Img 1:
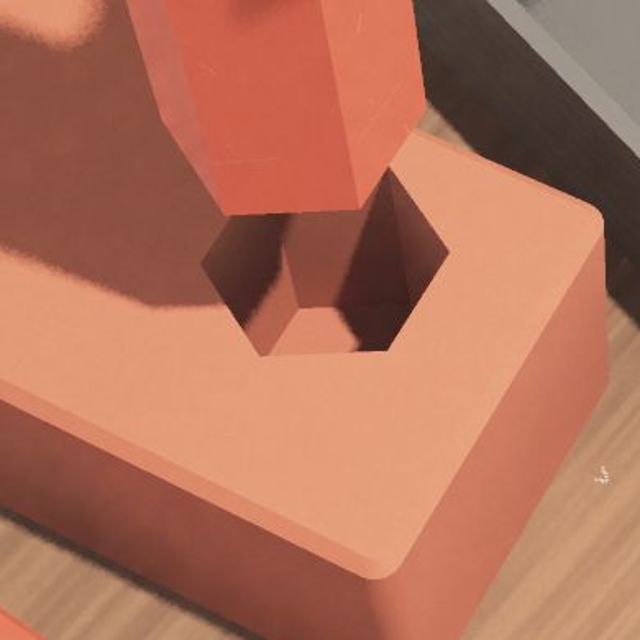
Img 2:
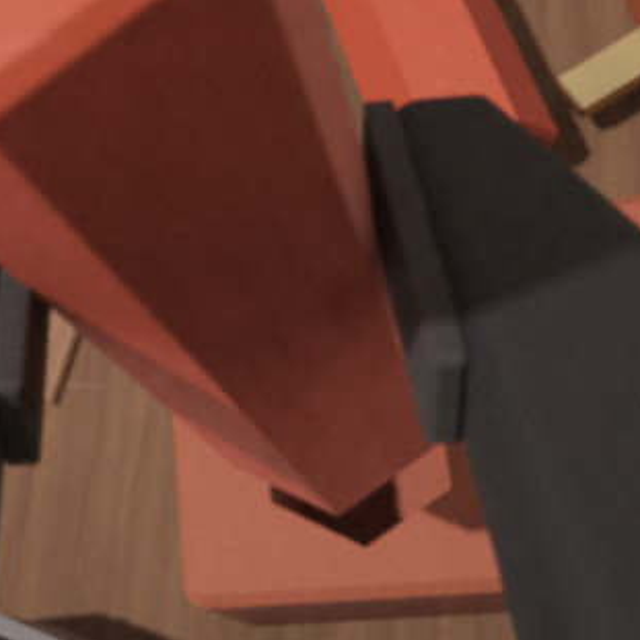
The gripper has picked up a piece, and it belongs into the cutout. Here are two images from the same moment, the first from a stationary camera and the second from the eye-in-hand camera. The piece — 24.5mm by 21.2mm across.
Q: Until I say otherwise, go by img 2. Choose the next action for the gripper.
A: It's lined up and straight, so push it straight in.
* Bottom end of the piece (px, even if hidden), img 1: (295, 119)
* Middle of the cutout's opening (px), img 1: (324, 257)
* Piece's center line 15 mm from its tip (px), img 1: (274, 24)
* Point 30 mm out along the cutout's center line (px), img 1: (287, 89)
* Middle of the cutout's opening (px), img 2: (352, 443)
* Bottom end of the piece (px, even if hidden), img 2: (326, 402)
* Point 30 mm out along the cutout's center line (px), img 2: (319, 390)
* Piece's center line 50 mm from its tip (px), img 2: (233, 258)
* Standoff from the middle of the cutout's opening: 24.8 mm
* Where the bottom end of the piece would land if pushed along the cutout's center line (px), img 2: (353, 445)
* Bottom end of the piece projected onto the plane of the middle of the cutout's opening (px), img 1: (325, 256)
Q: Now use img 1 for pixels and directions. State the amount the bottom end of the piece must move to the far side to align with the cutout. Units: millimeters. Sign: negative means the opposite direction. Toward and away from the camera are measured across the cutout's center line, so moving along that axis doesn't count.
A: -0.2
